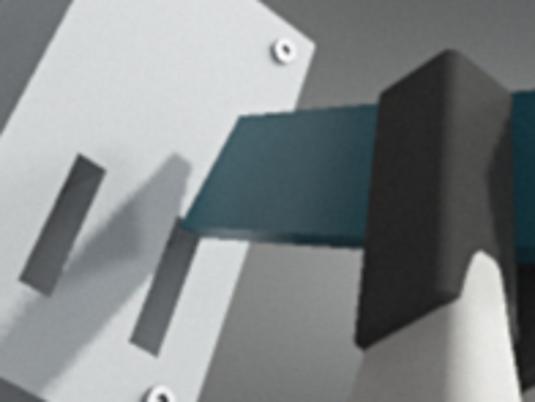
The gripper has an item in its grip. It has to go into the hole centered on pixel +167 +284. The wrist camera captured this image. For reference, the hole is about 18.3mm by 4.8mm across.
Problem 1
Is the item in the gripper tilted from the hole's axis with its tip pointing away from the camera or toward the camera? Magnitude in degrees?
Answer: Away, 13°
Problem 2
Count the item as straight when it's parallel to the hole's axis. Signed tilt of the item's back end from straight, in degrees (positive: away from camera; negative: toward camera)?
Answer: -13°
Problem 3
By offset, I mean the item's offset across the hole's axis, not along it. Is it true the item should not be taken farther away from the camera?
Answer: Yes
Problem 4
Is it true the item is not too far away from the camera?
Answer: No
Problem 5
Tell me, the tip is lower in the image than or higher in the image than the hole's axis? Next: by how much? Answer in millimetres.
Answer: Higher, 10.8 mm
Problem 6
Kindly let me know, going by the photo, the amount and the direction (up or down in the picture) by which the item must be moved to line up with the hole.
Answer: Down, 10.8 mm
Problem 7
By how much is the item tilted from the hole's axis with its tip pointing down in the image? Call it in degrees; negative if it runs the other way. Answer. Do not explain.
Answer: -11
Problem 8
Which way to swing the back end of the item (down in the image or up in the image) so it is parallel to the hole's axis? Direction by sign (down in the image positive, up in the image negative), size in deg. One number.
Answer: -11
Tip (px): (218, 175)
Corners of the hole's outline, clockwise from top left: (177, 214), (204, 231), (157, 358), (127, 342)
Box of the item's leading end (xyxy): [178, 115, 256, 238]
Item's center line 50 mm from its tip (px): (443, 172)
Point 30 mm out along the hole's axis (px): (316, 228)
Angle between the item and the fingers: 60°
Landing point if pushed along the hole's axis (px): (191, 187)
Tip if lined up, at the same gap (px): (196, 273)
